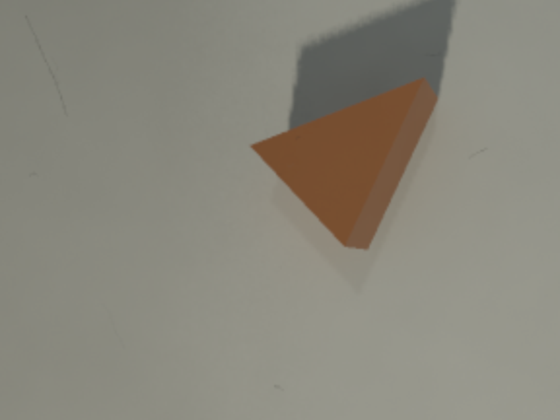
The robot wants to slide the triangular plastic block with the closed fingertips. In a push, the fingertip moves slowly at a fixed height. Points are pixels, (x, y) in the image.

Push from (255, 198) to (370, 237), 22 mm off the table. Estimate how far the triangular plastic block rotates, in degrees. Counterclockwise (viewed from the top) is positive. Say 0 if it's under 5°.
23
